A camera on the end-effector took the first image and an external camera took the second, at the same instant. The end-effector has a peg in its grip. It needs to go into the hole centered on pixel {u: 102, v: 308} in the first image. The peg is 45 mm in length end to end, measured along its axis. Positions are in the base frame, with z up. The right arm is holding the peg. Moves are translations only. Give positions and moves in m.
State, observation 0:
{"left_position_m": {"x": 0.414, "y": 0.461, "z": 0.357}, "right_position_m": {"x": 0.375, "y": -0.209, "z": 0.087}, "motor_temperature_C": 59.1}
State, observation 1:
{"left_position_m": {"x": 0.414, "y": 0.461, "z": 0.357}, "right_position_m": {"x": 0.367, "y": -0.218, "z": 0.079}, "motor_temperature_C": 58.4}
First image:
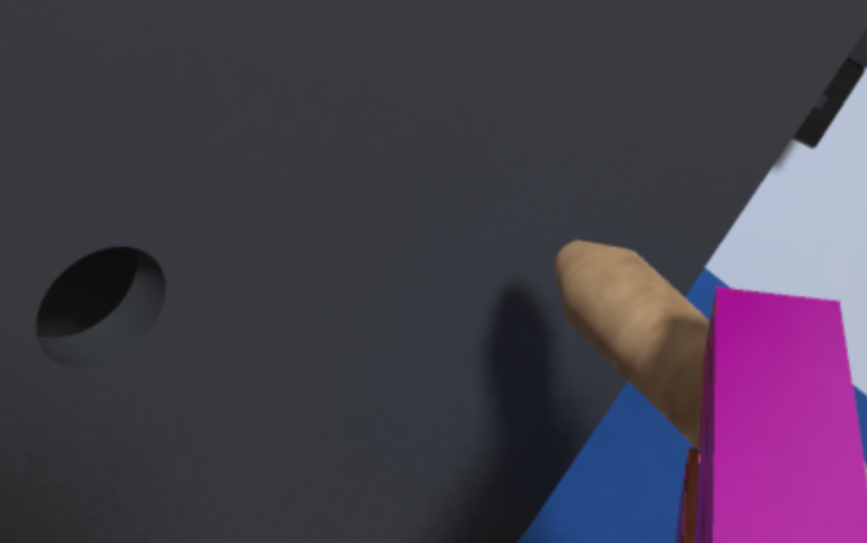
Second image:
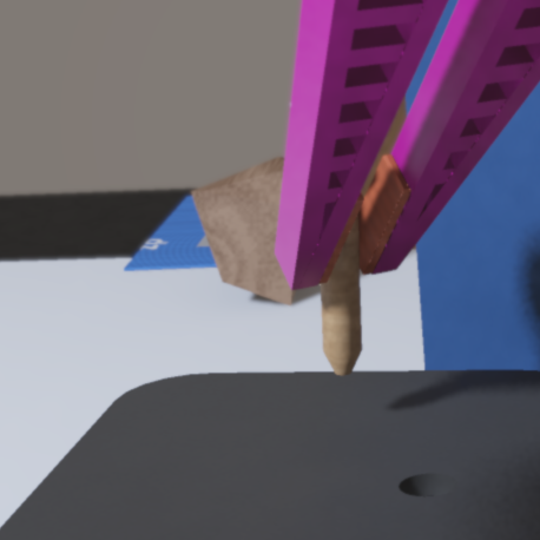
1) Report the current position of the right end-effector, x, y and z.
{"x": 0.367, "y": -0.218, "z": 0.079}
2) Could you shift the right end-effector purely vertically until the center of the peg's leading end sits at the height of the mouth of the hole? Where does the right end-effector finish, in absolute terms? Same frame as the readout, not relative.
{"x": 0.367, "y": -0.218, "z": 0.070}
